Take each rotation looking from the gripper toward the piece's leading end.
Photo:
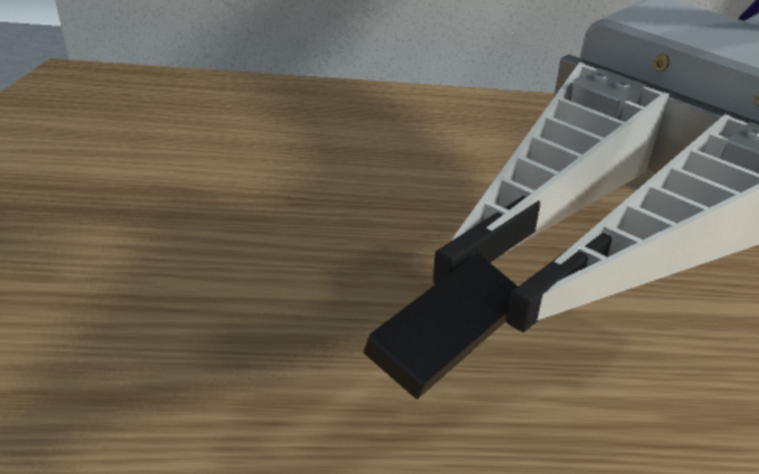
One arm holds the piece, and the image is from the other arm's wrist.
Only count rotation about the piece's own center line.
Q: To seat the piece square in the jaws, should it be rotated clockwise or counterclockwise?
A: Clockwise
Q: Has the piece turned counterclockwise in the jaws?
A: Yes
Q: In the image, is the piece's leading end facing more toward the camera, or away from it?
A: Toward
